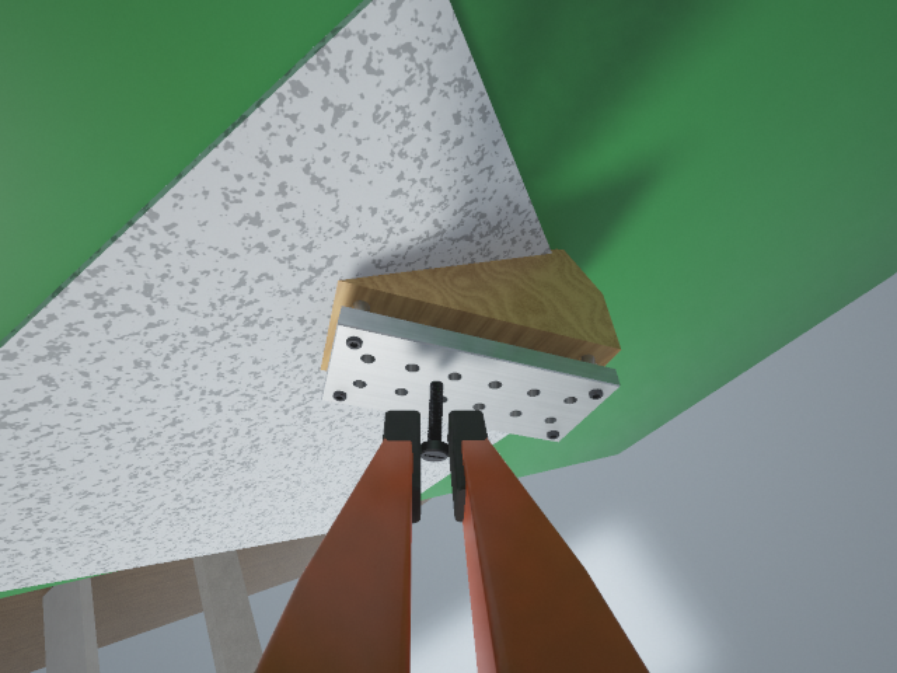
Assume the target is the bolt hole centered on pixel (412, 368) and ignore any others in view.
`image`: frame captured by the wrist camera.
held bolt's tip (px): (436, 383)
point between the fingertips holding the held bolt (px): (433, 425)
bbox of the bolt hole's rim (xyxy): [405, 363, 419, 372]
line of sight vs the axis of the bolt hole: 53.0 deg
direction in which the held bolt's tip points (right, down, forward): [0.01, -0.78, 0.63]
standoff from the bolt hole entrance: 5 mm
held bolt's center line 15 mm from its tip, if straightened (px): (435, 430)
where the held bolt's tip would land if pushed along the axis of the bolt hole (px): (437, 371)
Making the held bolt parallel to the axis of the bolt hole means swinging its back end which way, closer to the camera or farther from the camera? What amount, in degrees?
2.6 deg closer
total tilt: 2.6 deg
